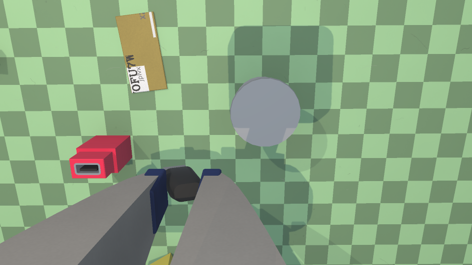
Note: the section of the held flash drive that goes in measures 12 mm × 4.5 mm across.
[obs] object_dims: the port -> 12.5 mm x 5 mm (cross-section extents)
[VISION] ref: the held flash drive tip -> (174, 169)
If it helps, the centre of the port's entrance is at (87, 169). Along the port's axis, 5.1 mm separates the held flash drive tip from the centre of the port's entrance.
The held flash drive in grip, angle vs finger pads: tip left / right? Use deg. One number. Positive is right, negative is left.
-21
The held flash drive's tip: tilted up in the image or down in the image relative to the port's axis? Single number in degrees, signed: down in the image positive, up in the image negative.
5
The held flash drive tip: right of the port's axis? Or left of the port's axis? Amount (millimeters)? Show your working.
Tip at (174, 169), port at (87, 169)
Gap along the axis ≈ 5.1 mm
Pushed straight in, it lands at (176, 166)
Its miss has a component of 89.0 px right
Scale that way ≈ 1.79 px/mm
Offset = 89.0 / 1.79 = 49.7 mm
Answer: right, 49.7 mm
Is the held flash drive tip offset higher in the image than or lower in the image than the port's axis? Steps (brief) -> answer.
Tip at (174, 169), port at (87, 169)
Gap along the axis ≈ 5.1 mm
Pushed straight in, it lands at (176, 166)
Its miss has a component of 2.6 px up in the image
Scale that way ≈ 1.67 px/mm
Offset = 2.6 / 1.67 = 1.6 mm
Answer: higher
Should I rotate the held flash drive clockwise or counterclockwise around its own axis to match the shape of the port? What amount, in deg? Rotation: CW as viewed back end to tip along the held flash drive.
0 degrees
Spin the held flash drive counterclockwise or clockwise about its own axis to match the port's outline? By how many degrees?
0 degrees
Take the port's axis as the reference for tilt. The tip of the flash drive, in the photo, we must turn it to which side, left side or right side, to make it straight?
right
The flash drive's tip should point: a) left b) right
b
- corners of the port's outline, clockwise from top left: (75, 164), (98, 164), (99, 173), (76, 173)
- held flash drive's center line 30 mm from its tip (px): (185, 188)
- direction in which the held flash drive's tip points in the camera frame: [-0.35, -0.18, 0.92]
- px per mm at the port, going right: 1.8
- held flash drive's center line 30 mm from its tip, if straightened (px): (161, 195)
